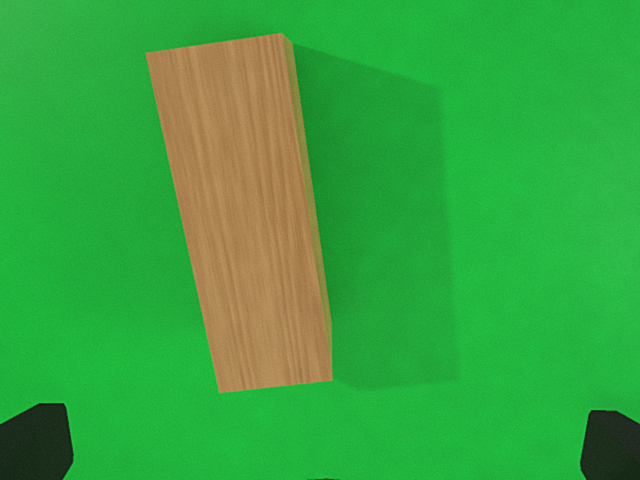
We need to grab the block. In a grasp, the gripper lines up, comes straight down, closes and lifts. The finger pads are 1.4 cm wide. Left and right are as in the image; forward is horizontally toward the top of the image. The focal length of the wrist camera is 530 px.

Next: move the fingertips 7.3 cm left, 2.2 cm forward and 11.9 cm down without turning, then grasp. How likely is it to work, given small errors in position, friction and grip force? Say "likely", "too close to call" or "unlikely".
unlikely

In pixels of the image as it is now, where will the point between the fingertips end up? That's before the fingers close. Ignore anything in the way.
[148, 201]

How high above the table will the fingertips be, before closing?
1.8 cm

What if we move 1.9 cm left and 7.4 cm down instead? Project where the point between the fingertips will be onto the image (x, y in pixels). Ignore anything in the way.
[270, 294]

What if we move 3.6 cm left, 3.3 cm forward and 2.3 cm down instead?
[169, 248]
